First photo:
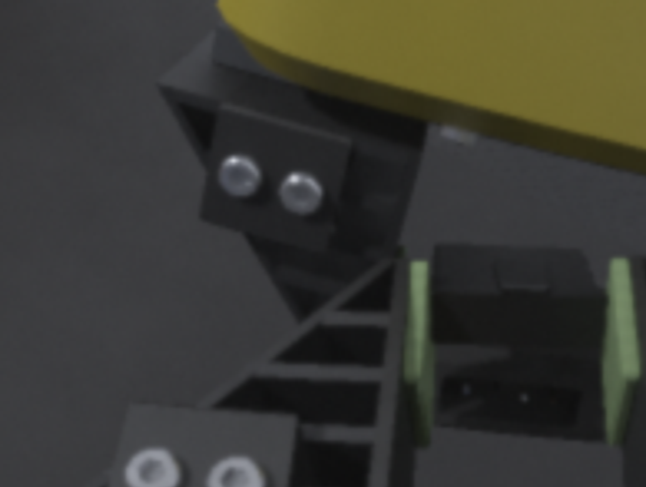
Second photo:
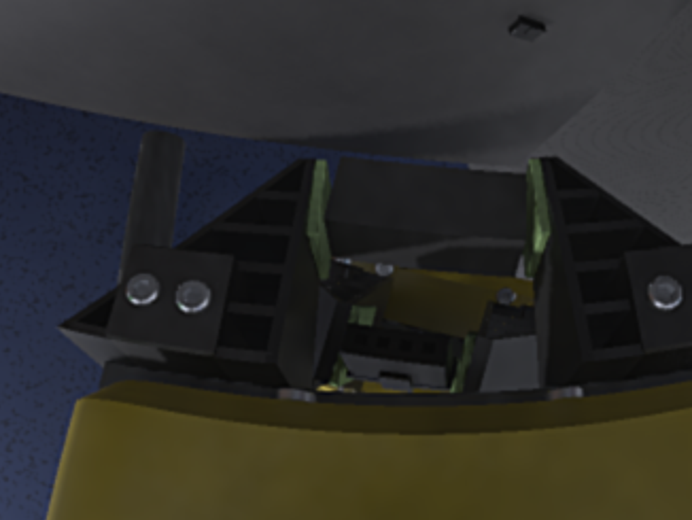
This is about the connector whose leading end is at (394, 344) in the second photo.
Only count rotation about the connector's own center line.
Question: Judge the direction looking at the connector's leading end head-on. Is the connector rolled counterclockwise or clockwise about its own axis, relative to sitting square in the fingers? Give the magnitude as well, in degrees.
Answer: 6.2° counterclockwise

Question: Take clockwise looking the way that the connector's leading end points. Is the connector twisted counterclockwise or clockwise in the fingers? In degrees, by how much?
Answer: 6.2° clockwise

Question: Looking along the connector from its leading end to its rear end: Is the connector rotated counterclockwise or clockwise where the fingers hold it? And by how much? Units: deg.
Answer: 6.2° counterclockwise
